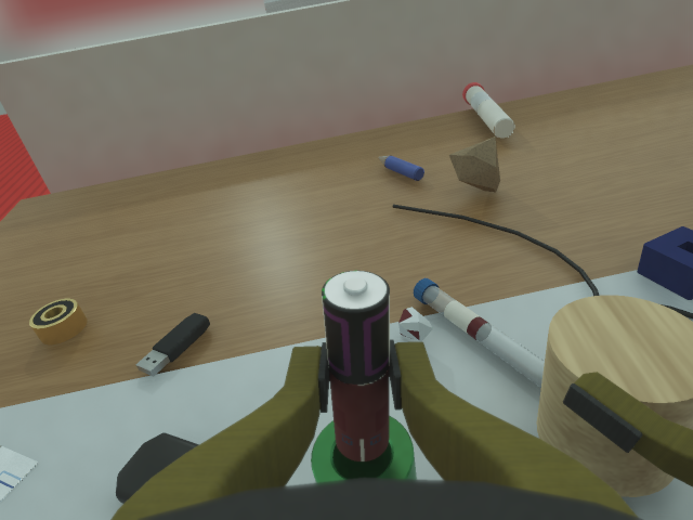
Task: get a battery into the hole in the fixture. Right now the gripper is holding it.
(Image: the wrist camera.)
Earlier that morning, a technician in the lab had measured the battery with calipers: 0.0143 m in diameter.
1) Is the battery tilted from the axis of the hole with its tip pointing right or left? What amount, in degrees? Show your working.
Tip at [362, 438]
50 mm back along its center line: [355, 288]
If it were straight, that would be at [332, 291]
The difference has a component of 23.3 px right
At about 4.81 px/mm, that's 23.3 / 4.81 = 4.8 mm
Its rear end leans asin(4.8 / 50) = 6° that way, so its tip points left
Final answer: Left, 6 deg
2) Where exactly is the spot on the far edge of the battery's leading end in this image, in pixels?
[357, 416]
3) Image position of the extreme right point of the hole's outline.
[390, 445]
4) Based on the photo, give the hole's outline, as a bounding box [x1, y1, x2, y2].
[332, 426, 391, 480]
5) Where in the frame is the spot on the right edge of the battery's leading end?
[388, 433]
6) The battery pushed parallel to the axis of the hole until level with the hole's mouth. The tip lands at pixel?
[364, 451]
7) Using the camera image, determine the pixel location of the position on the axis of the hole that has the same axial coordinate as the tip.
[358, 438]
